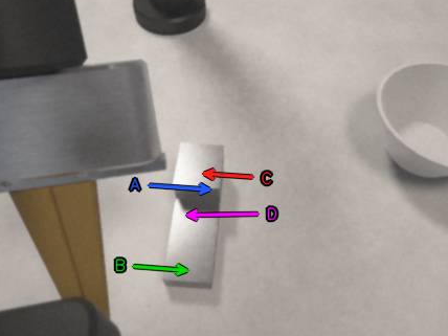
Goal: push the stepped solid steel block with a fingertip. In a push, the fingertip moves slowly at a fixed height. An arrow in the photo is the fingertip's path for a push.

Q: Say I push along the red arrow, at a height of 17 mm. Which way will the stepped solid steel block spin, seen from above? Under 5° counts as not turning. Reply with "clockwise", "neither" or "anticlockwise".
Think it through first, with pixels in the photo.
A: The push goes from (251, 177) to (204, 173).
In the photo, it goes mostly left.
The center of mass is at (197, 203).
The push's line passes above the center of mass.
Pushing left, above the center of mass, turns it counterclockwise.
Answer: anticlockwise
